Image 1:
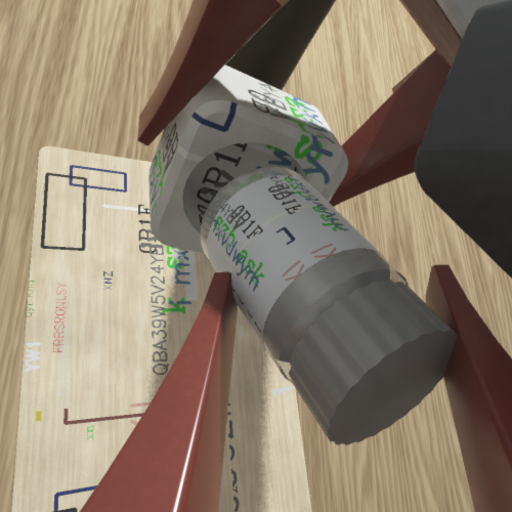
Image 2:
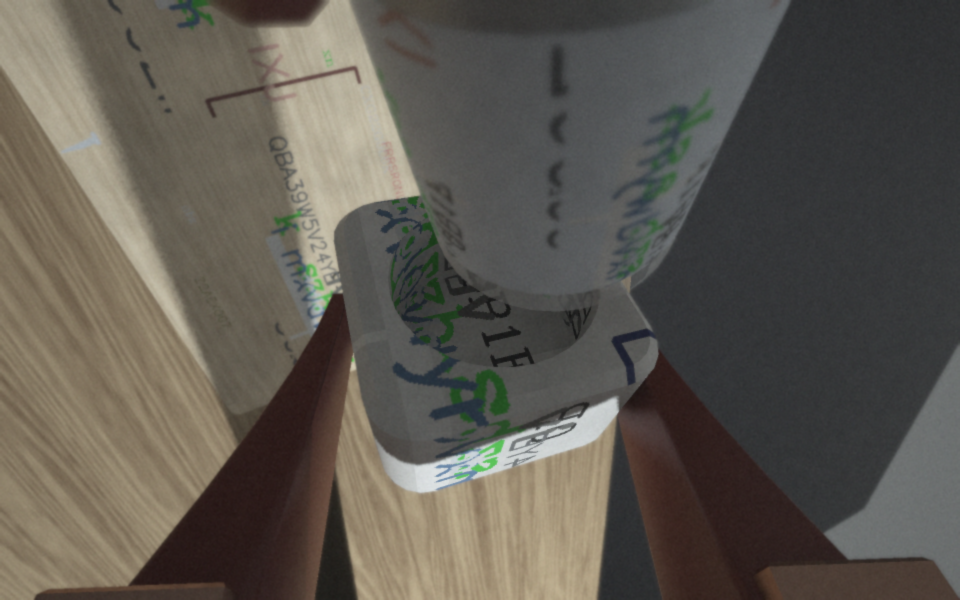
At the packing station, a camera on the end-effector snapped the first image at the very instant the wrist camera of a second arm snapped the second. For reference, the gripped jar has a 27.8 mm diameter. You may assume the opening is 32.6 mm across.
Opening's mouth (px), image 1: (248, 199)
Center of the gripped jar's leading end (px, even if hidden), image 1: (256, 217)
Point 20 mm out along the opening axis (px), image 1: (262, 248)
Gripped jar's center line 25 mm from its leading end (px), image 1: (312, 287)
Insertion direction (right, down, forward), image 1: [-0.29, -0.67, 0.68]
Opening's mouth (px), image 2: (495, 273)
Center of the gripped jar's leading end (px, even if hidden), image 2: (551, 212)
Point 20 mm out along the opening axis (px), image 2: (512, 164)
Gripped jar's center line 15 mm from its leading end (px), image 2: (555, 110)
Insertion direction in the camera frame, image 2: [-0.07, 0.60, 0.80]
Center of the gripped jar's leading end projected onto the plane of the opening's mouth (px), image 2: (528, 297)
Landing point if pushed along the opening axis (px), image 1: (244, 178)
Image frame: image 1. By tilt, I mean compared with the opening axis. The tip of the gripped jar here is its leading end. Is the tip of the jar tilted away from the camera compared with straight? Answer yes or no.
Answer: no
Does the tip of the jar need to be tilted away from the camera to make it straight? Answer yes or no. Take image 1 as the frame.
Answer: yes
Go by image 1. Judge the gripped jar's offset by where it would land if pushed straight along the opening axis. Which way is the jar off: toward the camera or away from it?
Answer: Toward the camera, 6.5 mm.
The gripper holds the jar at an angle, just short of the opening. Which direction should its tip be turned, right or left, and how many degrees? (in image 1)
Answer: Right, 15 degrees
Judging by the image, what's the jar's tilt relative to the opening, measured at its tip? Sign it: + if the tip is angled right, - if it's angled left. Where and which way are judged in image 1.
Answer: -15°
